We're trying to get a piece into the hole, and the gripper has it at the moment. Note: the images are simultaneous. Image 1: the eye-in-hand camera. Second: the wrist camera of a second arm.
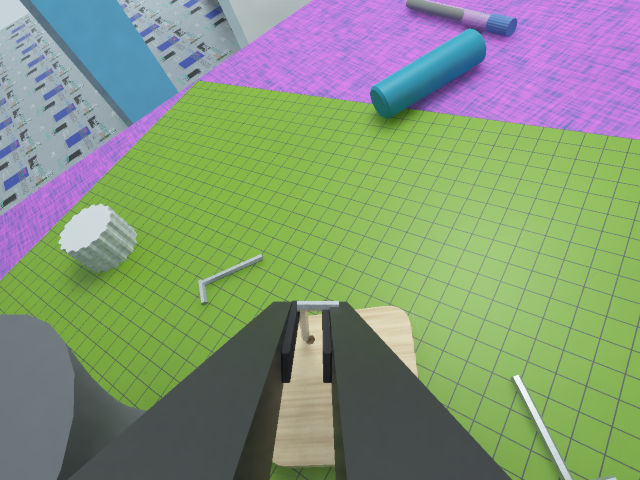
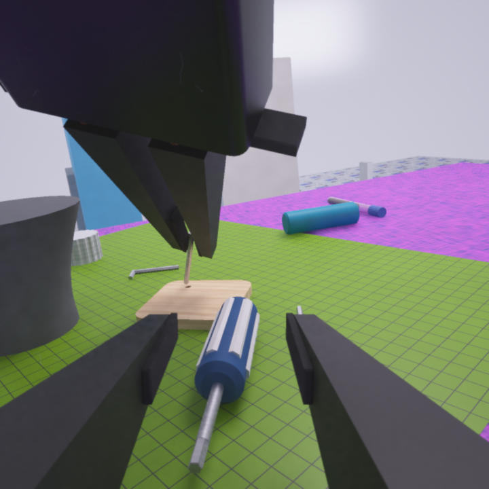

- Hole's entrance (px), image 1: (310, 339)
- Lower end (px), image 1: (305, 337)
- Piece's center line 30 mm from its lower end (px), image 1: (302, 310)
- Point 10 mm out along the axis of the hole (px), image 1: (302, 330)
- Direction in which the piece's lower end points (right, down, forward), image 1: [0.00, 0.51, 0.86]
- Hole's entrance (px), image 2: (188, 286)
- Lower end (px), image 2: (186, 283)
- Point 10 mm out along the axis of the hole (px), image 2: (185, 271)
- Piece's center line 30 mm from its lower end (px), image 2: (191, 239)
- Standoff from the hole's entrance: 2 mm
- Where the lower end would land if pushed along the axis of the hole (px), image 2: (186, 286)
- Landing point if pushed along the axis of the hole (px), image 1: (307, 339)
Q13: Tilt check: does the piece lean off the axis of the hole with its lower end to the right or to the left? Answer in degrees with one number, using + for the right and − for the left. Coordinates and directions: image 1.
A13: -16.7
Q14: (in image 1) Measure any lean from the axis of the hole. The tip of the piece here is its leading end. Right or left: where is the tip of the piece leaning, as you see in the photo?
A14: left
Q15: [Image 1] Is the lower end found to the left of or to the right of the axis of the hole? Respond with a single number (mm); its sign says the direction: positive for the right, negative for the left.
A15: -1
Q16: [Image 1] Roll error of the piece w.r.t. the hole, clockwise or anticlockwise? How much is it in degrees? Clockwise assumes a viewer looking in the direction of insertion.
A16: Can't tell exactly from this view: probably between 8.0° clockwise and 22.0° anticlockwise. A closer look or another angle would help.
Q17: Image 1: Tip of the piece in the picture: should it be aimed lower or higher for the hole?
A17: lower
